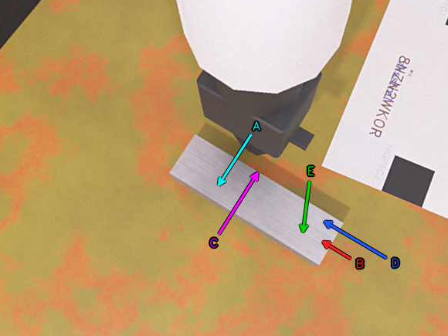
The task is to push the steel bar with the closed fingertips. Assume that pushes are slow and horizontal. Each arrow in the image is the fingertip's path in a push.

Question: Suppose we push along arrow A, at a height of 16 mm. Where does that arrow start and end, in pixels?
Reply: From [250, 135] to [219, 184]

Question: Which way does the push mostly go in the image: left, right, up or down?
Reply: down

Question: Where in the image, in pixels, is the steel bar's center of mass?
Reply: [254, 200]

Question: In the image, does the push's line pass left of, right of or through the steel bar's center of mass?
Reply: Left of it

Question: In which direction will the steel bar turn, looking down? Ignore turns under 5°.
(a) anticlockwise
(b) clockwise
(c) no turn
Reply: a
